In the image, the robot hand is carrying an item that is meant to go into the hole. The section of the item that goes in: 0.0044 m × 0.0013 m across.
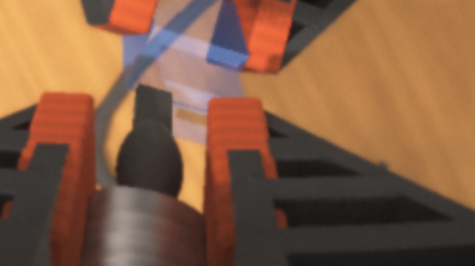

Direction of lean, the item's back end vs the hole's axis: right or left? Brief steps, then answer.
Tip at (153, 91)
20 mm back along its center line: (148, 203)
If it were straight, that would be at (164, 209)
The difference has a component of 15.5 px left
At about 9.85 px/mm, that's 15.5 / 9.85 = 1.6 mm
Its back end leans asin(1.6 / 20) = 5° that way, so its tip points right
Answer: left
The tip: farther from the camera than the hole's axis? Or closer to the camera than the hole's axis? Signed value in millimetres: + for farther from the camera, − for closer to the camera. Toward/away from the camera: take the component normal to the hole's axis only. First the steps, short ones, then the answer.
Tip at (153, 91), hole at (193, 117)
Gap along the axis ≈ 2.4 mm
Pushed straight in, it lands at (152, 79)
Its miss has a component of 42.5 px closer to the camera
Scale that way ≈ 6.1 px/mm
Offset = 42.5 / 6.1 = 7.0 mm
Answer: -7.0
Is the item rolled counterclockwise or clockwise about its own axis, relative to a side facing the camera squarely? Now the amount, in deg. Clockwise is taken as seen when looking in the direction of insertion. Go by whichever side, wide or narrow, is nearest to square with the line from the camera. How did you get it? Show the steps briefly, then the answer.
Across its tip, its midline runs from (136, 86) to (171, 96)
Square to the camera, that would run from (135, 90) to (172, 92)
So it's rolled about 16° clockwise
Answer: clockwise, 16°
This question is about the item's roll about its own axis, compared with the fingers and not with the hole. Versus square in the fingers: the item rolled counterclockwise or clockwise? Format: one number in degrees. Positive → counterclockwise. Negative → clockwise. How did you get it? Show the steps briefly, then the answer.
Across its tip, its midline runs from (136, 86) to (171, 96)
Square in the fingers, that would run from (135, 91) to (172, 92)
So it's rolled about 18° clockwise
Answer: -18
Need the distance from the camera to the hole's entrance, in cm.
10.4 cm
